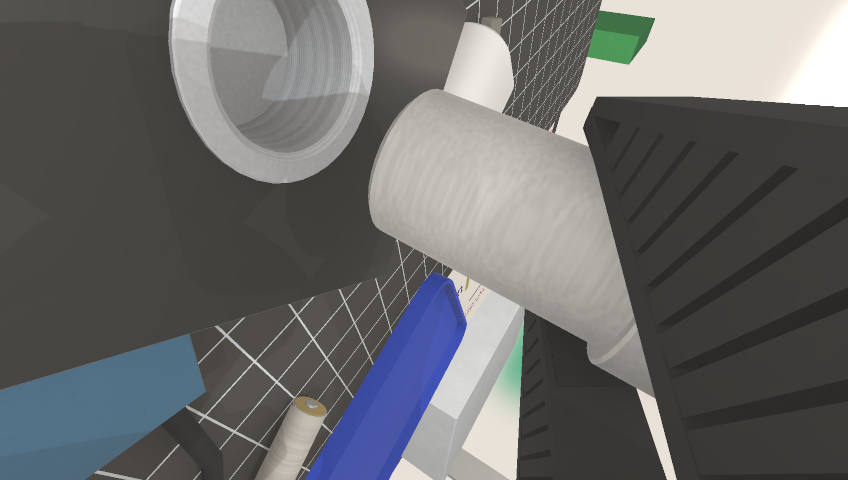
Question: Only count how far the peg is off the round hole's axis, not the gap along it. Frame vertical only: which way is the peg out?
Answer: Toward the bottom
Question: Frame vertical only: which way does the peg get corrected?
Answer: Toward the top
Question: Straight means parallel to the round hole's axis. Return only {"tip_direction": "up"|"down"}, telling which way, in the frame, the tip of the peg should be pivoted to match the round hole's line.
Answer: {"tip_direction": "down"}
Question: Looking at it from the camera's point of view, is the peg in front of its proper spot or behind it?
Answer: behind
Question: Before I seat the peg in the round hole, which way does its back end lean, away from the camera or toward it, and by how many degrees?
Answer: Away from the camera, by 4 degrees.
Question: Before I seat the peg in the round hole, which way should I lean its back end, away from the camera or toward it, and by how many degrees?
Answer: Toward the camera, by 4 degrees.
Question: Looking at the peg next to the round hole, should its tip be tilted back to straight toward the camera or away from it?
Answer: Its tip should be tilted back away from the camera.
